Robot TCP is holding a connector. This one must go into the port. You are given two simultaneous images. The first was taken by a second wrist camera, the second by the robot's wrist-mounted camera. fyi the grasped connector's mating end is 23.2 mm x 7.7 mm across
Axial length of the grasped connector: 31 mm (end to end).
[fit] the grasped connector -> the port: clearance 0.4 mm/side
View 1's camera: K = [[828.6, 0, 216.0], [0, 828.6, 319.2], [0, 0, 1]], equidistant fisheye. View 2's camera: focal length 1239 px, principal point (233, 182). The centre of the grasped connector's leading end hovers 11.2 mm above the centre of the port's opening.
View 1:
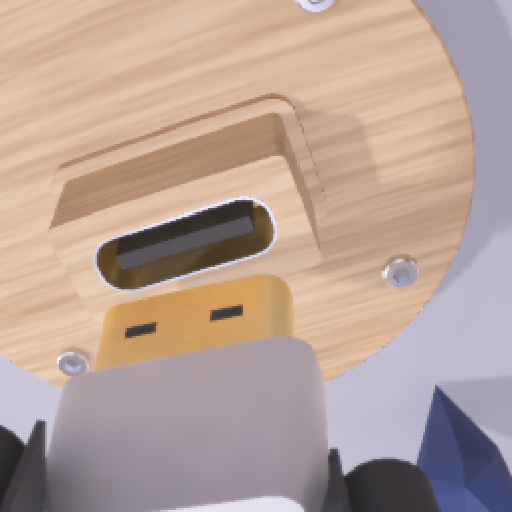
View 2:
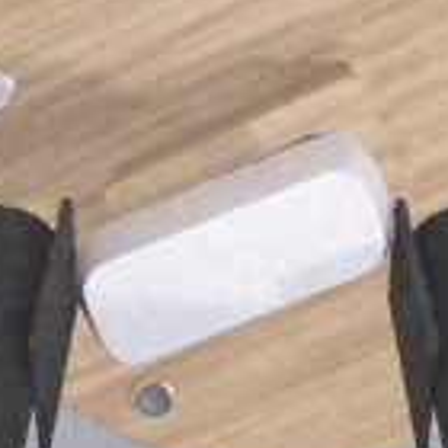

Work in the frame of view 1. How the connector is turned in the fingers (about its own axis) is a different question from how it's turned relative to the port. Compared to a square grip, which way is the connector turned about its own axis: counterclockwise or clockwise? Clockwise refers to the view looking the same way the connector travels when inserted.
counterclockwise
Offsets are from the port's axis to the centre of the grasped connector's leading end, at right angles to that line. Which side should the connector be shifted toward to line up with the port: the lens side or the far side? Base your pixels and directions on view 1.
the lens side
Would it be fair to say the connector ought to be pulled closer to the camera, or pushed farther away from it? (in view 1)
pulled
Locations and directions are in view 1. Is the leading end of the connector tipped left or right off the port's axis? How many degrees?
1° right
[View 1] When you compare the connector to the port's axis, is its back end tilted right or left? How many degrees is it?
1° left
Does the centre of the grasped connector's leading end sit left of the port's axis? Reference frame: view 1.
no
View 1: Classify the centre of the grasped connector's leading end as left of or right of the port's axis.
right
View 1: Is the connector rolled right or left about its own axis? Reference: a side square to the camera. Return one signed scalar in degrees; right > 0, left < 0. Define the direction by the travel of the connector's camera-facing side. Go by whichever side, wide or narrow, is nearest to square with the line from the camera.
-22
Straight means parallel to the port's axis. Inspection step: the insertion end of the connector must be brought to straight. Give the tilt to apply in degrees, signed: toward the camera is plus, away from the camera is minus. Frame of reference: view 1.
-5°
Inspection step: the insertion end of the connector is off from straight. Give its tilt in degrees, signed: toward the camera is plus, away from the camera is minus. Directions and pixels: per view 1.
5°
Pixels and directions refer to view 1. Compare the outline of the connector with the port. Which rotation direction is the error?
Clockwise
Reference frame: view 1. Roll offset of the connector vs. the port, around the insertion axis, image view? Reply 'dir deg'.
cw 3
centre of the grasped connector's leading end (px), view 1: (197, 311)
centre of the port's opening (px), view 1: (183, 246)
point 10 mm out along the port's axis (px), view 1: (179, 291)
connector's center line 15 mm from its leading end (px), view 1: (188, 406)
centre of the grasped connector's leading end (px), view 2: (235, 206)
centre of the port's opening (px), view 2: (257, 197)
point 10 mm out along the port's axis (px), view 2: (257, 220)
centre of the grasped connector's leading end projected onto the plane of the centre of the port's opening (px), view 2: (237, 182)
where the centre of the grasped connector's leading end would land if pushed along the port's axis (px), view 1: (200, 259)
